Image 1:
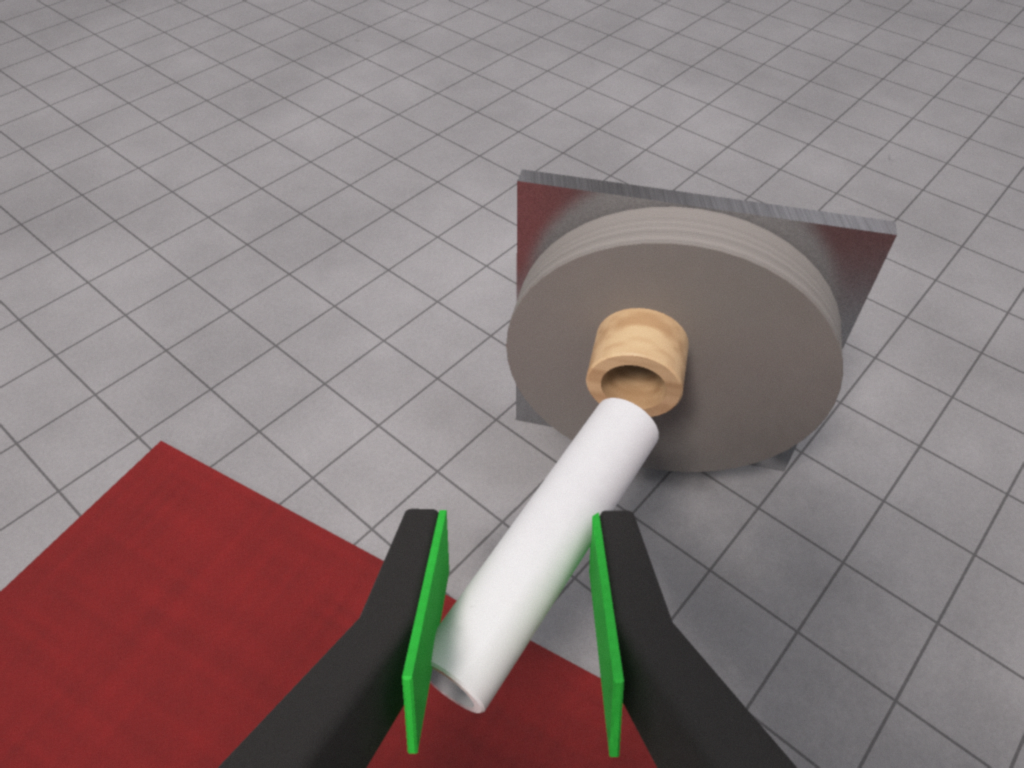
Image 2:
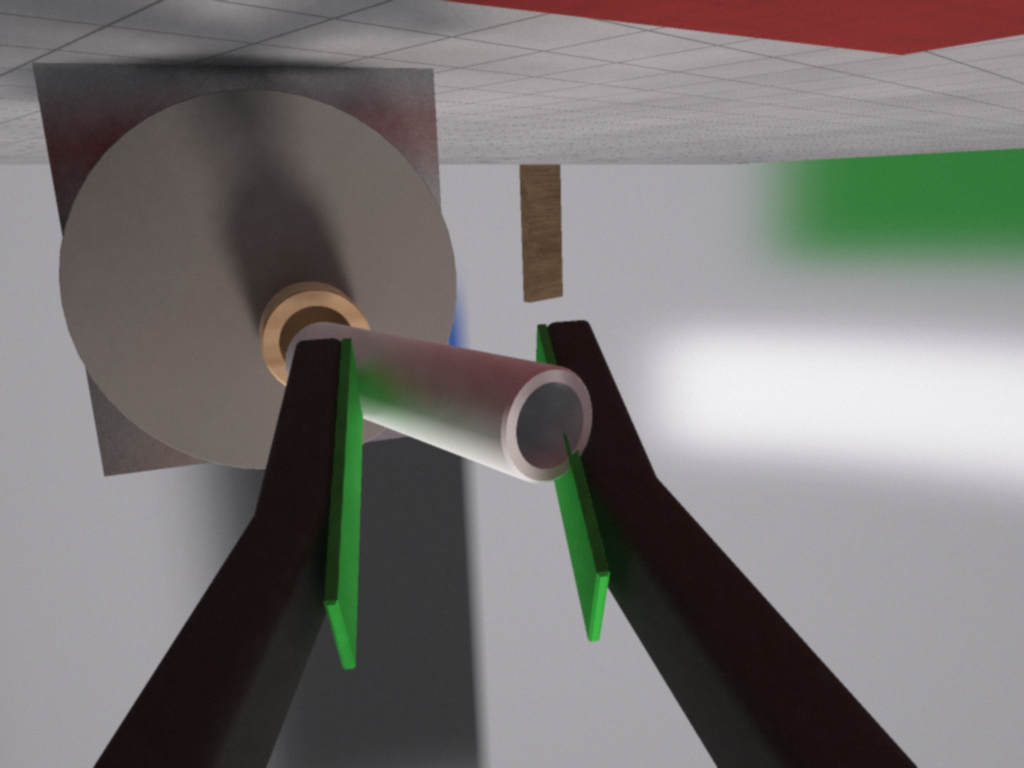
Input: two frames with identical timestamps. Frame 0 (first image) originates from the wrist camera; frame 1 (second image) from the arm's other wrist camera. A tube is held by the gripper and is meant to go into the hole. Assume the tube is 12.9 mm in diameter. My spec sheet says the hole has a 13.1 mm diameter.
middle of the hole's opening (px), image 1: (633, 387)
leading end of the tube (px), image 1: (627, 423)
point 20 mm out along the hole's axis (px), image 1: (618, 469)
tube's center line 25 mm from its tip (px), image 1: (559, 522)
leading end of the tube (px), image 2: (323, 360)
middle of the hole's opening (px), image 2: (317, 342)
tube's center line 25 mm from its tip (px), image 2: (398, 382)
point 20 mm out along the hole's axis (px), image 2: (328, 364)
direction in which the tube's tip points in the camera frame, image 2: [-0.61, -0.14, 0.78]
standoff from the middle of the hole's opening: 10.2 mm
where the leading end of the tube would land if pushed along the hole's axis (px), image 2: (317, 349)
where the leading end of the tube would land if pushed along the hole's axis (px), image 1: (634, 383)
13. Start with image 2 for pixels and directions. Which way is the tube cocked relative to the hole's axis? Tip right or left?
left
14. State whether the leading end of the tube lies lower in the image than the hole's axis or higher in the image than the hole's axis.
lower
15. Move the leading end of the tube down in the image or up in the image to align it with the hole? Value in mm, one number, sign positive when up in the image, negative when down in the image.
+1.3
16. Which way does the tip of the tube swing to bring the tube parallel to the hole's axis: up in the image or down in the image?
up
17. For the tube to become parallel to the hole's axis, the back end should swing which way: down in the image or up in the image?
down
